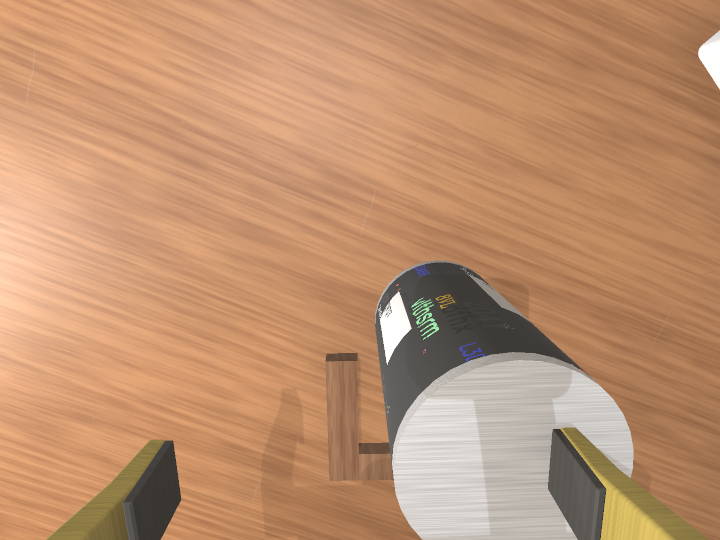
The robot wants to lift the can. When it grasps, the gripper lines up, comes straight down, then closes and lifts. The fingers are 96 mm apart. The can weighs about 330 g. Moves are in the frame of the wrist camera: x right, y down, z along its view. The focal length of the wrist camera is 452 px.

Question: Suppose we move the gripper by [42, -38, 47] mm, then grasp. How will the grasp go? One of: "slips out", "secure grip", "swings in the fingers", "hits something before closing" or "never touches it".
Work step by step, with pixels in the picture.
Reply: Open fingertips: [346, 308] and [611, 300]
Their height above the table: 74 mm
Way in: clear.
The fingers overlap it by 48 mm from their tips.
They meet a corner or a slope.
That's too steep for friction to hold.
Answer: slips out
